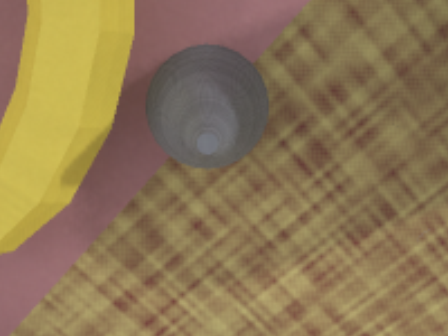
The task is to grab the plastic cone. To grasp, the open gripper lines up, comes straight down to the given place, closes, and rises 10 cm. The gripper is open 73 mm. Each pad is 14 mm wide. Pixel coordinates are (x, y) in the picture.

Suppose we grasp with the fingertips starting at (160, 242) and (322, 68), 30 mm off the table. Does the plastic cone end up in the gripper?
No.
